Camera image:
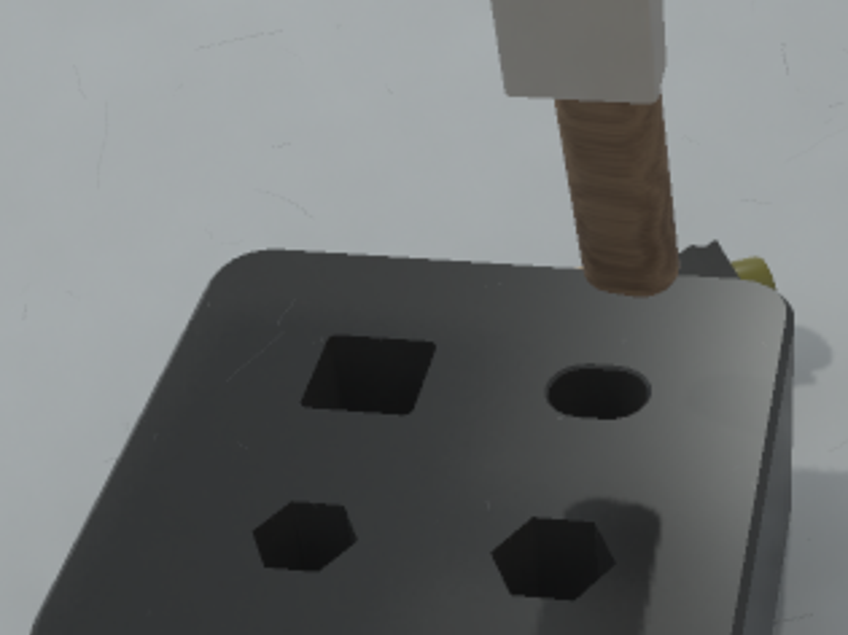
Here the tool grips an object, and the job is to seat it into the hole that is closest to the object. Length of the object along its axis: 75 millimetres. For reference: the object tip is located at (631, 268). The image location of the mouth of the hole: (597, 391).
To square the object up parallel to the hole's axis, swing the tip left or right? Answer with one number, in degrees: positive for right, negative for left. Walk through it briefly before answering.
Tip at (631, 268)
30 mm back along its center line: (610, 120)
If it were straight, that would be at (621, 82)
The difference has a component of 13.5 px left
At about 7.83 px/mm, that's 13.5 / 7.83 = 1.7 mm
Its upper end leans asin(1.7 / 30) = 3° that way, so its tip points right
Answer: -3
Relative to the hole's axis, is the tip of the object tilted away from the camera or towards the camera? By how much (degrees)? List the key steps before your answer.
Tip at (631, 268)
30 mm back along its center line: (610, 120)
If it were straight, that would be at (621, 82)
The difference has a component of 31.0 px towards the camera
At about 4.24 px/mm, that's 31.0 / 4.24 = 7.3 mm
Its upper end leans asin(7.3 / 30) = 14° that way, so its tip points away from the camera
Answer: 14 degrees away
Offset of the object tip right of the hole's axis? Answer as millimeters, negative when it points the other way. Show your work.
Tip at (631, 268), hole at (597, 391)
Gap along the axis ≈ 22.0 mm
Pushed straight in, it lands at (637, 389)
Its miss has a component of 39.5 px right
Scale that way ≈ 6.82 px/mm
Offset = 39.5 / 6.82 = 5.8 mm
Answer: 5.8
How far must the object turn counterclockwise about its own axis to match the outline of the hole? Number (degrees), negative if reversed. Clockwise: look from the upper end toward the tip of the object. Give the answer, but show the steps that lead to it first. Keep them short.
Across its tip, its midline runs from (588, 262) to (674, 275)
Matched to the hole, that would run from (587, 266) to (675, 271)
So it's rolled about 7° clockwise
Answer: 7
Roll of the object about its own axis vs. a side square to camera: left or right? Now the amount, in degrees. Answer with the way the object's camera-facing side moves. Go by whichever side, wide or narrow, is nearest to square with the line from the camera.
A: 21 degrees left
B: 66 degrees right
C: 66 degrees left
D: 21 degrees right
A
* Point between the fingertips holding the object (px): (601, 20)
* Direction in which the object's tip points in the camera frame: [0.10, 0.54, 0.84]
